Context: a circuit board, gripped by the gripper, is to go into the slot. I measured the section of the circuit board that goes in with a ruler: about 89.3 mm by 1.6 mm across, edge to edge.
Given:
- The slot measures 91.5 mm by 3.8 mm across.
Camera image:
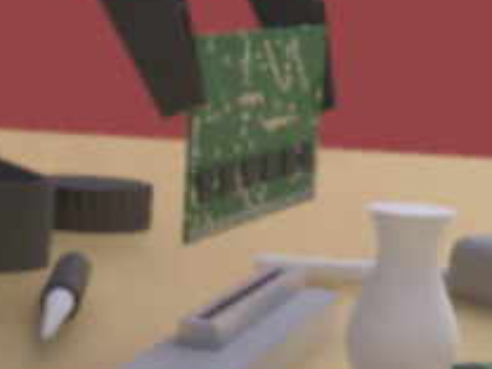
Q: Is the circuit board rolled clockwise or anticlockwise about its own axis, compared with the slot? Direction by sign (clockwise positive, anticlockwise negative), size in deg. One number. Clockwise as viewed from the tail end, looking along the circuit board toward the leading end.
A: 8
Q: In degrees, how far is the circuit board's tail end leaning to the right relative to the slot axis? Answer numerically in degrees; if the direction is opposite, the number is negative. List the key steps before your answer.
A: Leading end at (254, 220)
50 mm back along its center line: (265, 33)
If it were straight, that would be at (267, 33)
The difference has a component of 1.7 px to the left
At about 3.79 px/mm, that's 1.7 / 3.79 = 0.4 mm
Its tail end leans asin(0.4 / 50) = 0° that way
Answer: 0
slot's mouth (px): (247, 291)
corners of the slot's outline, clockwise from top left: (195, 318), (278, 267), (290, 268), (209, 320)
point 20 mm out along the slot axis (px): (252, 219)
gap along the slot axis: 21.2 mm
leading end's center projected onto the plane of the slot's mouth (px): (249, 297)
